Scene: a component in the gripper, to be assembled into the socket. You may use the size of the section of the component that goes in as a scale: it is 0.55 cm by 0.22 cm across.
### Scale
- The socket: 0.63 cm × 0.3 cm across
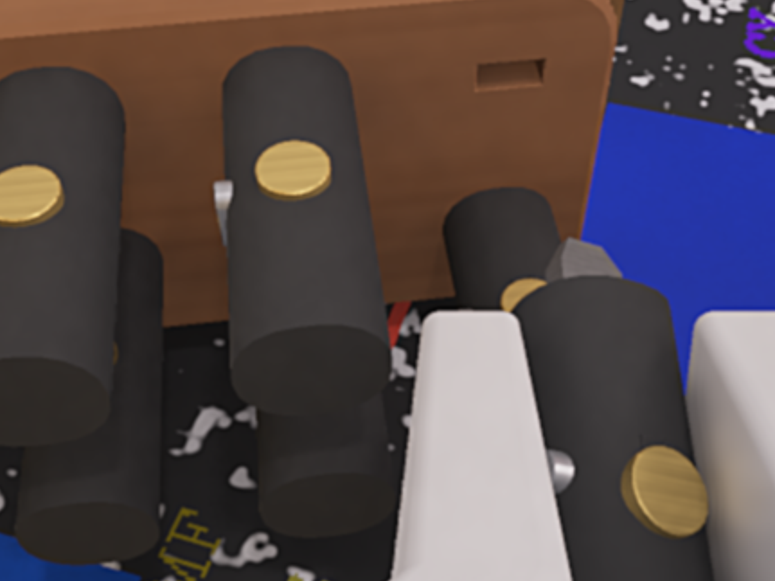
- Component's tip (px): (580,246)
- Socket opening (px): (510,75)
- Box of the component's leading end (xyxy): [559, 237, 601, 255]
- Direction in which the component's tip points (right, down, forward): [0.00, -0.83, 0.55]
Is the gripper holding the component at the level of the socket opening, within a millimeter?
No
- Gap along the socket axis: 22.9 mm
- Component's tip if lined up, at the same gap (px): (565,262)
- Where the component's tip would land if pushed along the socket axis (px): (522,59)
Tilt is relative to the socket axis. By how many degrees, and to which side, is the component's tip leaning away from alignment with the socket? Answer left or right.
9 degrees, right
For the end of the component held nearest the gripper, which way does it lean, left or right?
left
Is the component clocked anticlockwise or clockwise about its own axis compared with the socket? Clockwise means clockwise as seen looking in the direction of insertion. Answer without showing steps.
Clockwise
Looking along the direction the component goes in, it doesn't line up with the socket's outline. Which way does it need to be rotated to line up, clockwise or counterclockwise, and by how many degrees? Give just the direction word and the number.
counterclockwise 26
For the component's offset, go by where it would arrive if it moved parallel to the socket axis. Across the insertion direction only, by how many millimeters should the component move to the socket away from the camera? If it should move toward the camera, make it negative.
+1.4 mm
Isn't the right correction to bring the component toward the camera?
No
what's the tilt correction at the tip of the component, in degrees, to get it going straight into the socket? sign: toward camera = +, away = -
-5°
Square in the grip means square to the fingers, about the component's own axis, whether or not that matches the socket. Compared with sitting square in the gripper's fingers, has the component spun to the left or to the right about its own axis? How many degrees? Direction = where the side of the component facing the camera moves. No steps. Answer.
26° right
